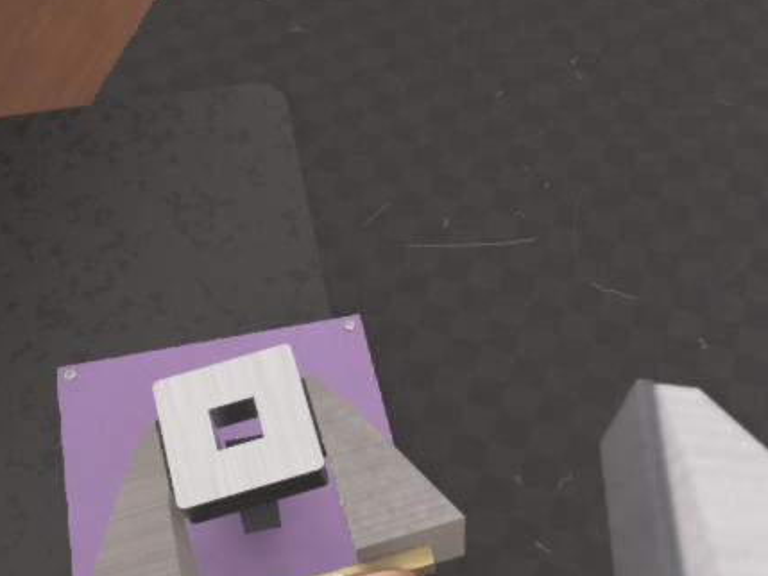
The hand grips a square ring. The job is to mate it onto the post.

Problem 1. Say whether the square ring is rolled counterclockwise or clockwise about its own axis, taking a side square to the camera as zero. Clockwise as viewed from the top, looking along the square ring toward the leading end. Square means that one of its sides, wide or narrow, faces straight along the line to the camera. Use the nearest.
clockwise
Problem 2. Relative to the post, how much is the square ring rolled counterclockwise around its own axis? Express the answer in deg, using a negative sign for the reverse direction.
+3
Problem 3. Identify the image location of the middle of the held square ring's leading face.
(244, 442)
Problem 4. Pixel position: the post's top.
(248, 455)
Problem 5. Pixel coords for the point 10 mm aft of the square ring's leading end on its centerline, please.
(237, 428)
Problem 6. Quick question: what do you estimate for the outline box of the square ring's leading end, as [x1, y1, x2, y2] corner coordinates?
[163, 364, 331, 526]
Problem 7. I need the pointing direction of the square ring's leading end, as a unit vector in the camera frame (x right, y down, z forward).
[0.12, 0.45, 0.89]
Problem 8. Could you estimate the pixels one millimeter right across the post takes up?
3.1
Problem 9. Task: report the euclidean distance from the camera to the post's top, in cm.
31.0 cm
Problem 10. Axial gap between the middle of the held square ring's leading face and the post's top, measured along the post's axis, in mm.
9.5 mm
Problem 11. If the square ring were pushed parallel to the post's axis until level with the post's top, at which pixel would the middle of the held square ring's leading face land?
(247, 456)
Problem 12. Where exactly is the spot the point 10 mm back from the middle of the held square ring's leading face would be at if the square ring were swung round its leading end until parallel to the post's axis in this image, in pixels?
(241, 427)
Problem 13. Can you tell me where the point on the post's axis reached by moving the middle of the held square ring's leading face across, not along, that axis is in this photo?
(245, 442)
